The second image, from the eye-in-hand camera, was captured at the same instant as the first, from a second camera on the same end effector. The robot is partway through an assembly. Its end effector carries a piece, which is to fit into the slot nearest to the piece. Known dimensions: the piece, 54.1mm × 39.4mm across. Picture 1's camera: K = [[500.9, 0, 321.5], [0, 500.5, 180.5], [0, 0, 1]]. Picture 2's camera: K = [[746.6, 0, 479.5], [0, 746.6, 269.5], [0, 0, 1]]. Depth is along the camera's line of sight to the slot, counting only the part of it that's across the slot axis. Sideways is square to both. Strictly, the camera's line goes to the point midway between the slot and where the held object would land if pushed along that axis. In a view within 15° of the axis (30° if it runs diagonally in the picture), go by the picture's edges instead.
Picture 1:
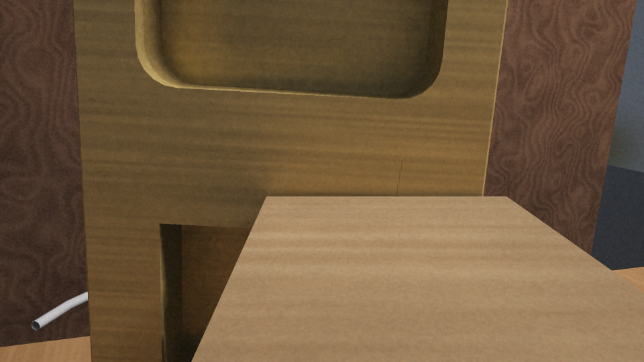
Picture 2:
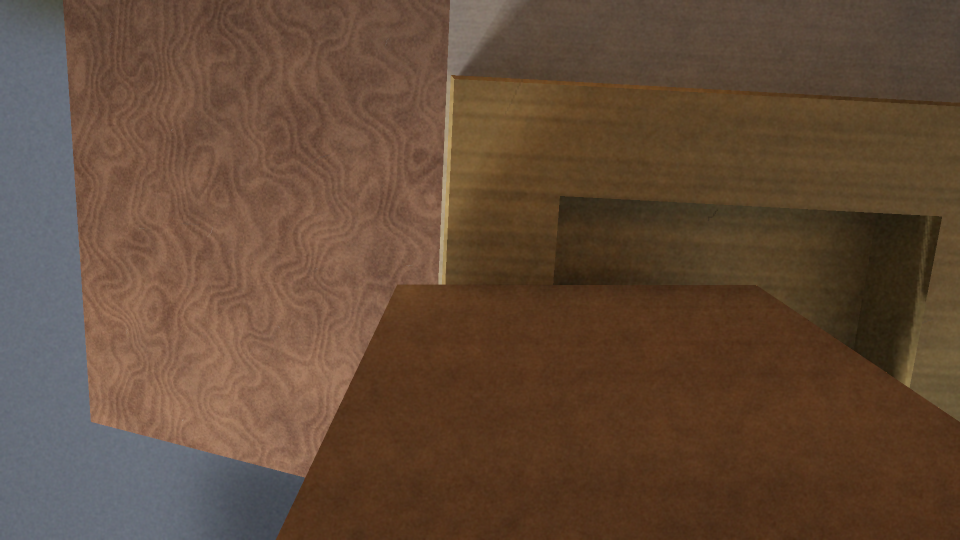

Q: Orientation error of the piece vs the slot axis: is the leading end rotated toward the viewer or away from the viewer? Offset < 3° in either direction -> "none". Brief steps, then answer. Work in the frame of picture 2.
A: If it were straight, the piece would be seen about 24° from end-on
It's seen about 24° from end-on
Its rear end leans 24 - 24 = 0°
Answer: none
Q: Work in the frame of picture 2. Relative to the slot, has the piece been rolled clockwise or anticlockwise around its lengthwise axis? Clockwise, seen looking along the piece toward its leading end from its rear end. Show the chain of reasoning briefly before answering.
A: Across its leading end, its midline runs from (403, 405) to (742, 406)
Matched to the slot, that would run from (403, 397) to (741, 414)
So it's rolled about 3° anticlockwise
Answer: Anticlockwise
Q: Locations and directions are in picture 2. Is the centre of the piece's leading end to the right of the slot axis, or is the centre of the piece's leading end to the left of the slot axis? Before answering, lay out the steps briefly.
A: Leading end at (572, 405), slot at (733, 342)
Gap along the axis ≈ 1.3 mm
Pushed straight in, it lands at (571, 402)
Its miss has a component of 169.3 px to the left
Scale that way ≈ 6.41 px/mm
Offset = 169.3 / 6.41 = 26.4 mm
Answer: Left
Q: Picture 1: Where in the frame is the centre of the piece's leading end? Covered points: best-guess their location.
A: (383, 277)
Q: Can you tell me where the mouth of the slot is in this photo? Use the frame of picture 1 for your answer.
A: (279, 313)
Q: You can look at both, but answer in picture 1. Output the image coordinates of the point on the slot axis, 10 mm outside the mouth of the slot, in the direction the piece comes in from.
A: (275, 335)
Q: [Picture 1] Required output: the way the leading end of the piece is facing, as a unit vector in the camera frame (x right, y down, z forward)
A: [0.01, -0.22, 0.98]
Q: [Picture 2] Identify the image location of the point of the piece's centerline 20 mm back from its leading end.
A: (590, 466)
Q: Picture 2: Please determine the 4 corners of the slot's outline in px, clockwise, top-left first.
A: (559, 195), (942, 216), (892, 476), (539, 458)
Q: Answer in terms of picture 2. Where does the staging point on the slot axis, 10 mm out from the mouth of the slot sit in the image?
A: (756, 364)
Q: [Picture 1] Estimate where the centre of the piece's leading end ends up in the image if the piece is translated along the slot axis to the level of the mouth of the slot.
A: (383, 275)
